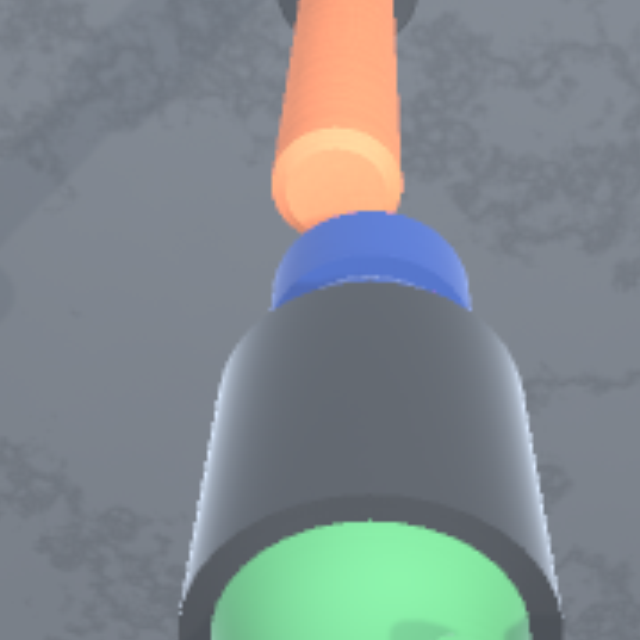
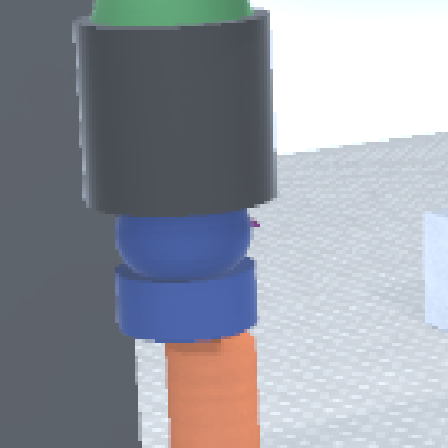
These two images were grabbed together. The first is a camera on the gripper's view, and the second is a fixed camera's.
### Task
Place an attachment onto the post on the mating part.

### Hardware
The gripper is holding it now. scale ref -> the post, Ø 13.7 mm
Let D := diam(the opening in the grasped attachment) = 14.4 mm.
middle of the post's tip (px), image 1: (336, 193)
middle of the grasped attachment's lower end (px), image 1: (370, 294)
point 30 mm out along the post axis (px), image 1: (326, 372)
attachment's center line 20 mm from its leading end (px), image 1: (370, 418)
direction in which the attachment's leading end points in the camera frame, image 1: [0.00, -0.43, 0.90]
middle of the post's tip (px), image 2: (209, 331)
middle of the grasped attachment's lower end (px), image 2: (188, 324)
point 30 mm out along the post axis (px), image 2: (200, 134)
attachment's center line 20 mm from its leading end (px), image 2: (181, 189)
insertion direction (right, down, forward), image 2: [0.04, 0.97, 0.23]
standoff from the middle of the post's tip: 0.4 cm
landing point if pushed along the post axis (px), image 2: (189, 350)
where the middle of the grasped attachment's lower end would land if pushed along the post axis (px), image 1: (370, 273)

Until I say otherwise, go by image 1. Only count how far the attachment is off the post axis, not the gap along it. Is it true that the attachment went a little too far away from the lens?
Yes

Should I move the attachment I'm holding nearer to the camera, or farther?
I should move it nearer.

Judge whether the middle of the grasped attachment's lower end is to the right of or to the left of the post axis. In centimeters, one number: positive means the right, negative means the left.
0.4

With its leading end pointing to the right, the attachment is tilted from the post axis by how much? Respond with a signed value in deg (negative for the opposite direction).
0

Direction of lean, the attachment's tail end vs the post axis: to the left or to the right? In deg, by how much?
0°
